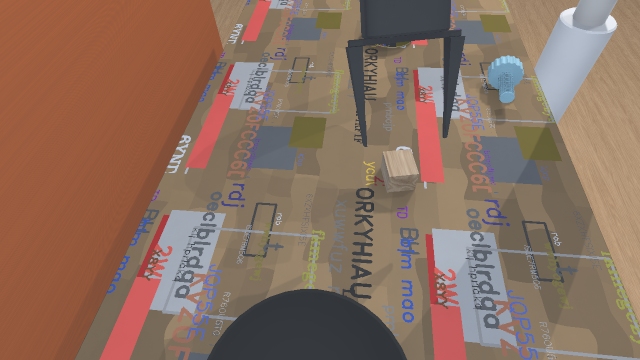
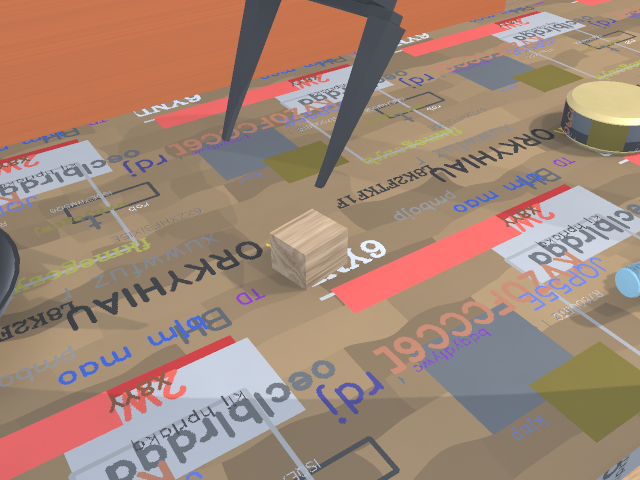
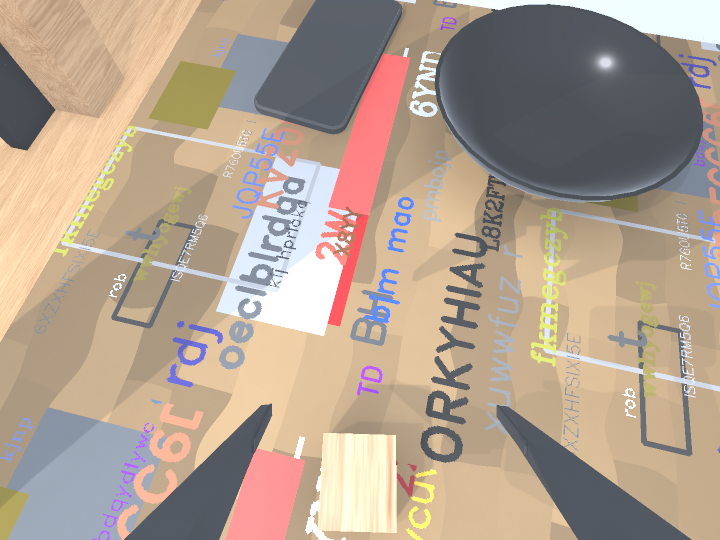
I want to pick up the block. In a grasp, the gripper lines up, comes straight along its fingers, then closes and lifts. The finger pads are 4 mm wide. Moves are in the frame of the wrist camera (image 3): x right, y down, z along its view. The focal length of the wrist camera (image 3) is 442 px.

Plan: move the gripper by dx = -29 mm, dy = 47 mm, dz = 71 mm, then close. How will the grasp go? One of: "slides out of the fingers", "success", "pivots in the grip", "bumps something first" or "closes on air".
success

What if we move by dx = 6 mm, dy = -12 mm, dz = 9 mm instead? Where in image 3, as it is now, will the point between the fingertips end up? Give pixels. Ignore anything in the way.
(399, 371)

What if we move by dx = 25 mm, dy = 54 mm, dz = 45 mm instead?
(432, 497)

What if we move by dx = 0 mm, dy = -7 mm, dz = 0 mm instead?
(384, 390)

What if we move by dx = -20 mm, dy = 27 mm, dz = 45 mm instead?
(336, 438)

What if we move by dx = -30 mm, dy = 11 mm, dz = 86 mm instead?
(321, 379)

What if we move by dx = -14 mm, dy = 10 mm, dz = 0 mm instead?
(345, 438)

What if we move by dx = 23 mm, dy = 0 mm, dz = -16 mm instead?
(458, 426)

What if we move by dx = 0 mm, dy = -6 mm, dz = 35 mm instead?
(380, 371)
